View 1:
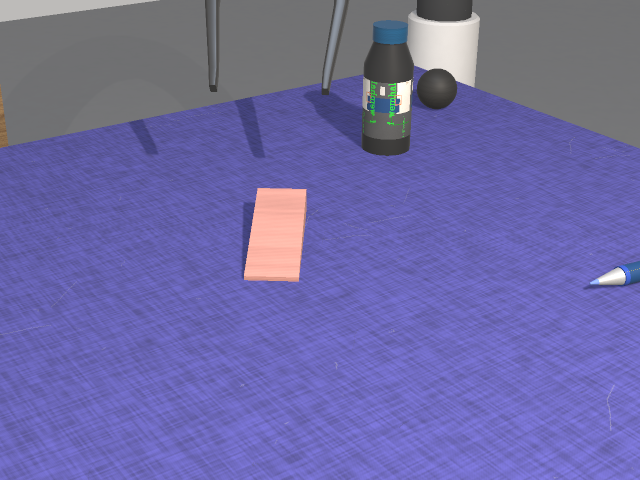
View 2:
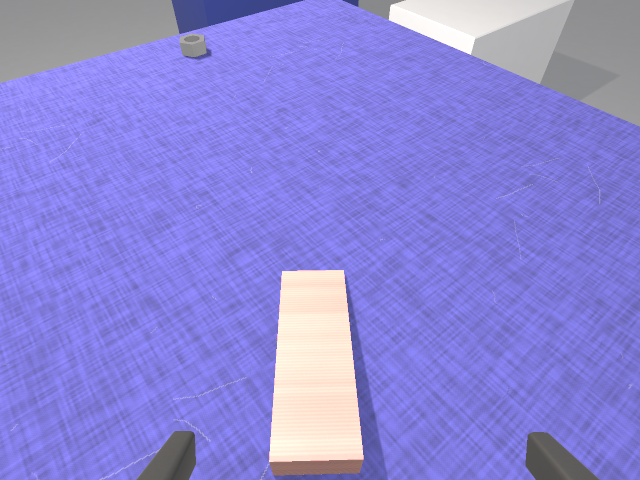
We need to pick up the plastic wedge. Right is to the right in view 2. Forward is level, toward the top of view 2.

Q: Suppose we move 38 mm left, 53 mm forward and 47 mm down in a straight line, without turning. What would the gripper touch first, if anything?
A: Nothing
